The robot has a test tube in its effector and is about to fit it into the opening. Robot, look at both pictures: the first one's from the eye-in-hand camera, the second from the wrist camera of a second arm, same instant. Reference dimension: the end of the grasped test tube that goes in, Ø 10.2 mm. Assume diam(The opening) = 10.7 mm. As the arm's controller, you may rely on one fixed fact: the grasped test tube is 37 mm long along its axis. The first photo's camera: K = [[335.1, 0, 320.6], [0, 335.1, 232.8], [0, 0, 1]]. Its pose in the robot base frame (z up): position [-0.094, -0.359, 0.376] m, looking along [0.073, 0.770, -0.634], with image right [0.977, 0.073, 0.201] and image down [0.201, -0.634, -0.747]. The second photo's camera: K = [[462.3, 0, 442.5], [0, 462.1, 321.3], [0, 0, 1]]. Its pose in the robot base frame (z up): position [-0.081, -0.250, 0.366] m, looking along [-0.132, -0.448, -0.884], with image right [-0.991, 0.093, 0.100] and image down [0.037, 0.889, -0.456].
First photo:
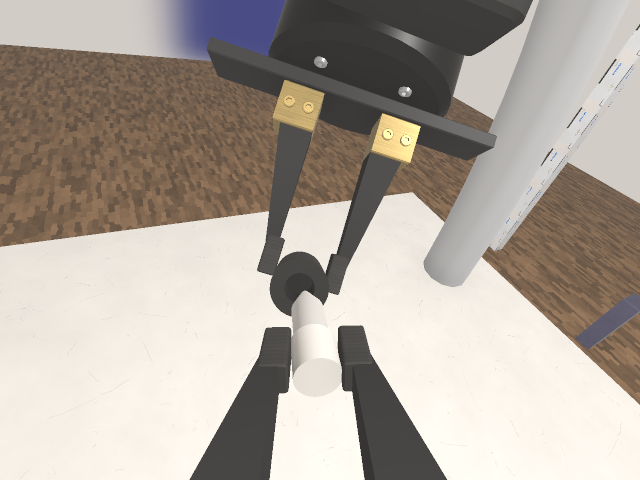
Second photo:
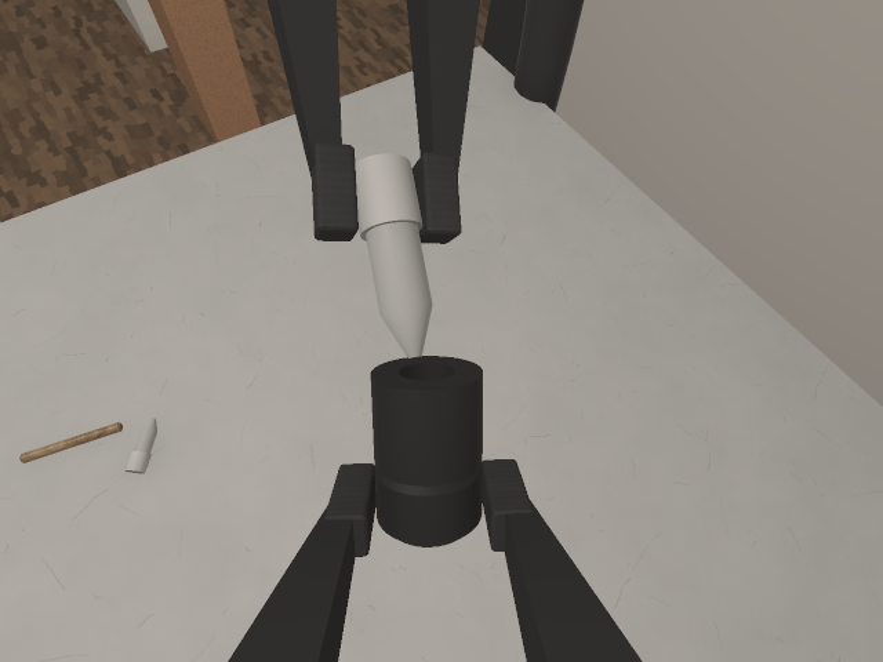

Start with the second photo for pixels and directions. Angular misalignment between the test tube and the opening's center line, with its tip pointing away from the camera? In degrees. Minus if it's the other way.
-18

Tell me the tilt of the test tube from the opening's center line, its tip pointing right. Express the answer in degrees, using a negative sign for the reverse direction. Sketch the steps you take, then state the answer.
Tip at (415, 357)
30 mm back along its center line: (387, 205)
If it were straight, that would be at (411, 191)
The difference has a component of 26.6 px left
At about 5.44 px/mm, that's 26.6 / 5.44 = 4.9 mm
Its rear end leans asin(4.9 / 30) = 9° that way, so its tip points right
Answer: 9
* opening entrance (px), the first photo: (299, 288)
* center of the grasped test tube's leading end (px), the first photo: (304, 293)
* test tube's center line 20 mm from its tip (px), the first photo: (310, 331)
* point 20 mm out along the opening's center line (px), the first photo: (299, 301)
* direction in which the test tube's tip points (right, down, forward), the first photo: [-0.13, -0.38, 0.92]
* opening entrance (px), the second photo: (427, 371)
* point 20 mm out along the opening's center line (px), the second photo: (425, 263)
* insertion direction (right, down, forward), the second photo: [0.01, 0.98, 0.20]
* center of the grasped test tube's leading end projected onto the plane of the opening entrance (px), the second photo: (415, 369)
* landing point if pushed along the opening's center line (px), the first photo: (304, 292)

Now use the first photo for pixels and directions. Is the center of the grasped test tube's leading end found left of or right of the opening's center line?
right

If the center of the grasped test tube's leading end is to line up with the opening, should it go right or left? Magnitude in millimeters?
1.8 mm left
